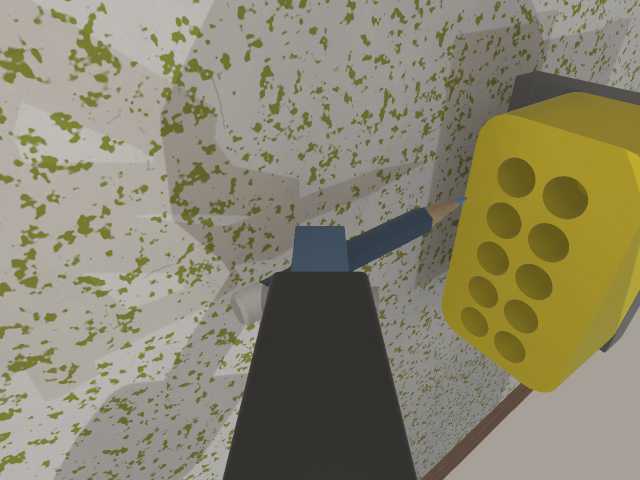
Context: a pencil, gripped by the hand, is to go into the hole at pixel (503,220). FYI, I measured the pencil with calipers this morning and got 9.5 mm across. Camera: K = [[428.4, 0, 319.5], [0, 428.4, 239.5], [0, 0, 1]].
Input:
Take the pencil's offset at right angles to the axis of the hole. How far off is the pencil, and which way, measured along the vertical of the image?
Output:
13.1 mm toward the top
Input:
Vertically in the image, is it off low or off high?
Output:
High
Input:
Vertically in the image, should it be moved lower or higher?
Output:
Lower
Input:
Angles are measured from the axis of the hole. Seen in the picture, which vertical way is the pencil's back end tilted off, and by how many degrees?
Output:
Down, 1.6°
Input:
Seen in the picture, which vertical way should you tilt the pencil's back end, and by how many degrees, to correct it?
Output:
Up, 1.6°
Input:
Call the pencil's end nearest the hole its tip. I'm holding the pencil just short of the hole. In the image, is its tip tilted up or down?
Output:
Up
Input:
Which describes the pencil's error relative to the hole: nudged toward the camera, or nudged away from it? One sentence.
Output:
It's nudged away from the camera.
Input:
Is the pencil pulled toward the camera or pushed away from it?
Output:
pushed
